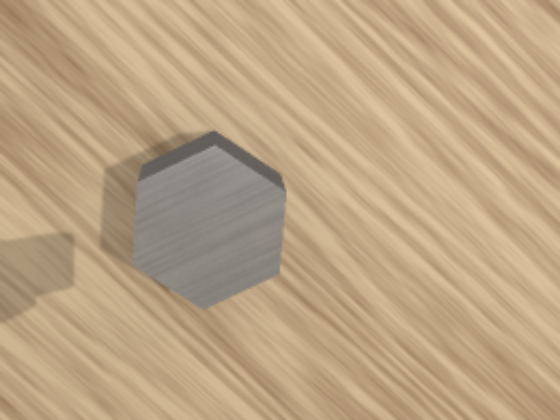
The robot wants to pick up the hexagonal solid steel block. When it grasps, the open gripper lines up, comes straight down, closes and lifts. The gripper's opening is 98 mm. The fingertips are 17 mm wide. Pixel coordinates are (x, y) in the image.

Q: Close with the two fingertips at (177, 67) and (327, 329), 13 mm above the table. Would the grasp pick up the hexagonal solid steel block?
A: Yes.
